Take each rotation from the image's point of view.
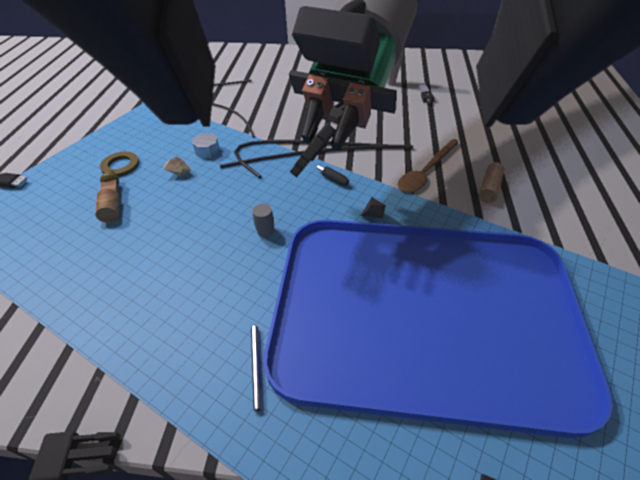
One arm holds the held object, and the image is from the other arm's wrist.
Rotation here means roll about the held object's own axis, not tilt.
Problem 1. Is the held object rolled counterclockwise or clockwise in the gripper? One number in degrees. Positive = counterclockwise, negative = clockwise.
-30

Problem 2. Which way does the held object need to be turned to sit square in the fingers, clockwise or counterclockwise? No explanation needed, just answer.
counterclockwise
